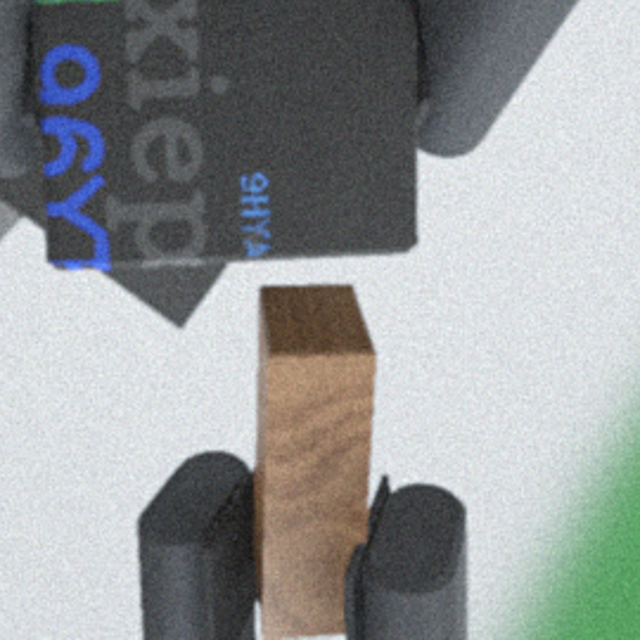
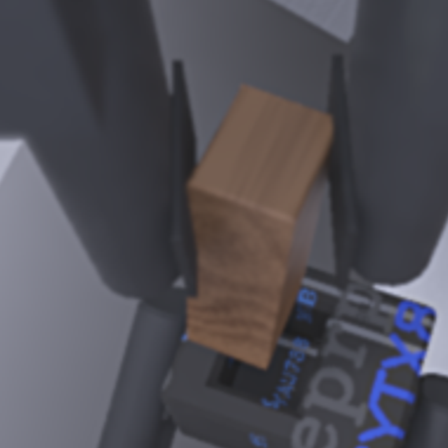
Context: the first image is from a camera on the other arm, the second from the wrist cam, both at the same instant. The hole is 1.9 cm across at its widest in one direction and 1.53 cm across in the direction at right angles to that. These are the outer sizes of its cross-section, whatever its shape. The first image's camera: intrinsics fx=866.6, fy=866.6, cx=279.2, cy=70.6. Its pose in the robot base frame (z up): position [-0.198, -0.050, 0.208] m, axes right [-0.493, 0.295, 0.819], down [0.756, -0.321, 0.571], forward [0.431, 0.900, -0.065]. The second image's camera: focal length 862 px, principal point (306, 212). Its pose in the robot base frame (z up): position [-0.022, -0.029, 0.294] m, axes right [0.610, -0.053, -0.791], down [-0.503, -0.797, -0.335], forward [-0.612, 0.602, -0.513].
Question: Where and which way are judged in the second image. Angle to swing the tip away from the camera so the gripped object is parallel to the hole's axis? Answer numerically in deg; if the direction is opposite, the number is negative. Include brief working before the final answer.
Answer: Tip at (246, 310)
30 mm back along its center line: (259, 214)
If it were straight, that would be at (238, 240)
The difference has a component of 26.2 px farther from the camera
At about 6.65 px/mm, that's 26.2 / 6.65 = 3.9 mm
Its back end leans asin(3.9 / 30) = 7° that way, so its tip points closer to the camera
So: 7

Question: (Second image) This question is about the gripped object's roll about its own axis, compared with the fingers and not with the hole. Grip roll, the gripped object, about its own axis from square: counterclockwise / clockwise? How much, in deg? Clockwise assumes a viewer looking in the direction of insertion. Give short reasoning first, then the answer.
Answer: Across its tip, its midline runs from (210, 296) to (282, 324)
Square in the fingers, that would run from (207, 310) to (284, 310)
So it's rolled about 23° clockwise
So: clockwise, 23 degrees

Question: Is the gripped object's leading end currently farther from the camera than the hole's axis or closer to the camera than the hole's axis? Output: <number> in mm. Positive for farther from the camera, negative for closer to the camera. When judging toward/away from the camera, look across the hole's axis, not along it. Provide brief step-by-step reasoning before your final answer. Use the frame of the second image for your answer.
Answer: The second image: tip at (246, 310), hole at (274, 345)
The first image: tip at (313, 314), hole at (272, 224)
Let g be the gap along the axis, d the offset away from the second image's camera, and s the offset to the right in the second image
s ≈ -4.4 mm
In the second image it looks 6.0 mm out along the axis: 0.28 g + 0.96 d + 0.05 s = 6.0
In the first image it looks 12.1 mm out along the axis: 0.96 g - 0.26 d - 0.1 s = 12.1
Solving: g = 12.9 mm, d = 2.7 mm
So: 2.7

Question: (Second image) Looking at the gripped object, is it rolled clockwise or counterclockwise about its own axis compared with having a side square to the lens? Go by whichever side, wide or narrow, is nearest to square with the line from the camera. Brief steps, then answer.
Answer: Across its tip, its midline runs from (210, 296) to (282, 324)
Square to the camera, that would run from (207, 305) to (284, 315)
So it's rolled about 15° clockwise
So: clockwise

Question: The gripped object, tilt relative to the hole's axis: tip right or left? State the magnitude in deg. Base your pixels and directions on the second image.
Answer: left, 6 degrees

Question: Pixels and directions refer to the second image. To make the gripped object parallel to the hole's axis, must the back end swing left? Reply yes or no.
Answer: yes
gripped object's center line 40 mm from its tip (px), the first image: (305, 558)
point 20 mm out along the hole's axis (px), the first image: (277, 370)
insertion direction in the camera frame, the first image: [-0.03, -0.99, -0.11]
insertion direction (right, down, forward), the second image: [-0.03, 0.42, 0.91]
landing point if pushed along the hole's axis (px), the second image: (248, 332)
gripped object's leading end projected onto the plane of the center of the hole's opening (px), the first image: (311, 221)
